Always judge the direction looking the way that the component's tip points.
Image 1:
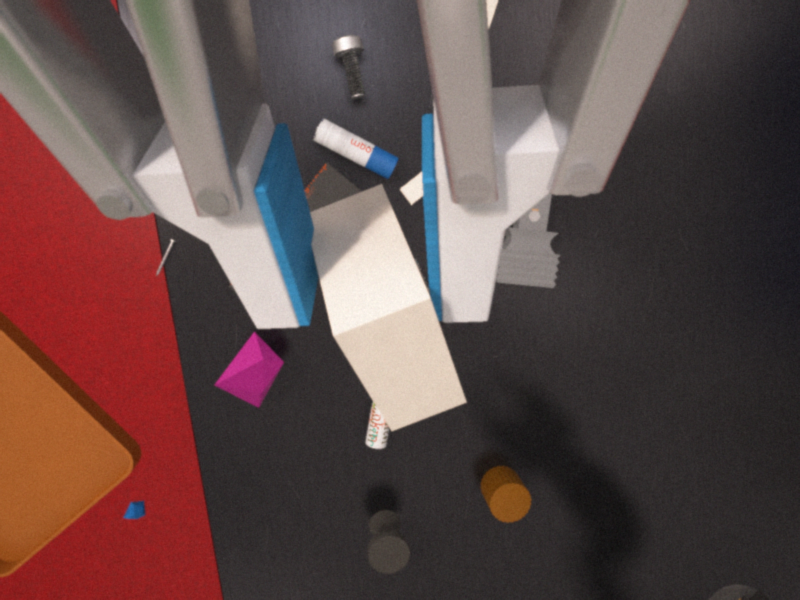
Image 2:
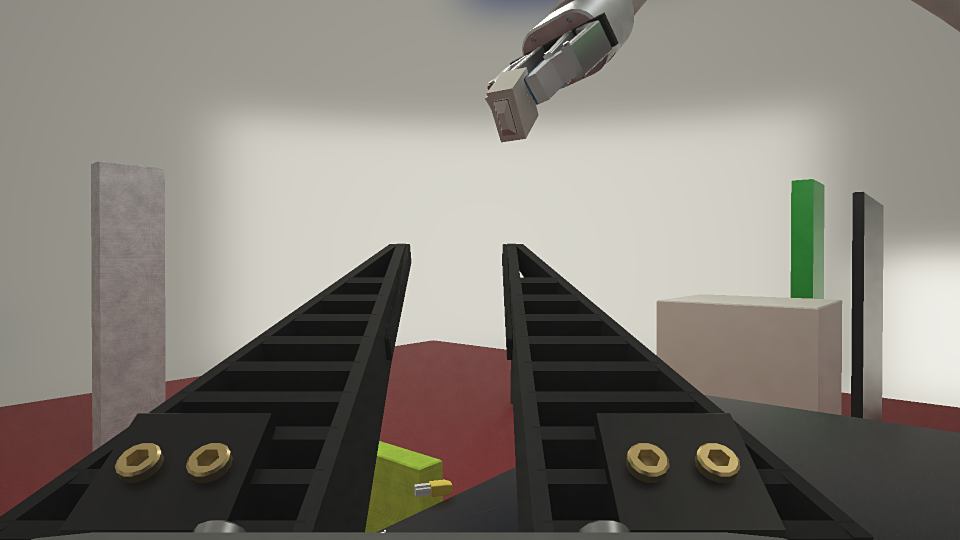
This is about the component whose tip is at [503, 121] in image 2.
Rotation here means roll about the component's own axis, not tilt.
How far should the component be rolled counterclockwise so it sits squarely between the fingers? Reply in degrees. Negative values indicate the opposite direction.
-17
